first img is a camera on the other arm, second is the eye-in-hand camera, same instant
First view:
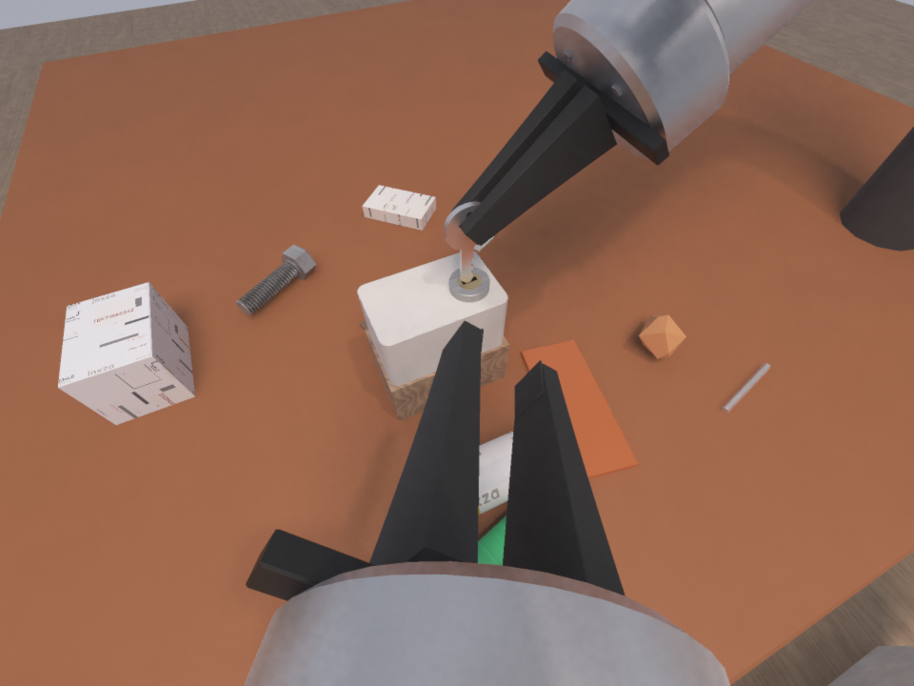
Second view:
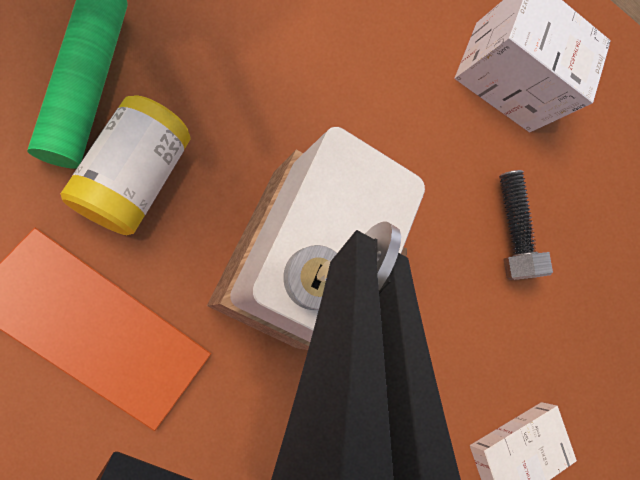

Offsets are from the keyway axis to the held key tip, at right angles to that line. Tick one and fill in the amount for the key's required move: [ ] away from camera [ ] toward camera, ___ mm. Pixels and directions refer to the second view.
Toward camera, 0.7 mm
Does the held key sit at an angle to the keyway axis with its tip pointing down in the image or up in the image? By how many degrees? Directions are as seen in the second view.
0 deg
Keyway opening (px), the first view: [469, 280]
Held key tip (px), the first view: [467, 281]
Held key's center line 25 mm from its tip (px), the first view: [467, 247]
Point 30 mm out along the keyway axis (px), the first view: [469, 239]
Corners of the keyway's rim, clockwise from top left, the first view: [461, 281], [475, 276], [477, 279], [463, 284]
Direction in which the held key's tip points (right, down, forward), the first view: [0.01, 0.59, 0.81]
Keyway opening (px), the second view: [319, 276]
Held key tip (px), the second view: [320, 274]
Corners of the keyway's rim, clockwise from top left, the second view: [320, 263], [327, 267], [317, 290], [310, 286]
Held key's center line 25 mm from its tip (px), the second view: [349, 267]
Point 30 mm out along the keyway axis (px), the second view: [354, 269]
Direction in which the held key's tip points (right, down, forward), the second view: [-0.36, 0.15, 0.92]
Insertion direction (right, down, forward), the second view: [-0.36, 0.15, 0.92]
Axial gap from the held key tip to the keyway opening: 0.2 mm
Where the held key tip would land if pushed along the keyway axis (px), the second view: [320, 274]
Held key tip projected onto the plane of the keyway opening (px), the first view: [467, 281]
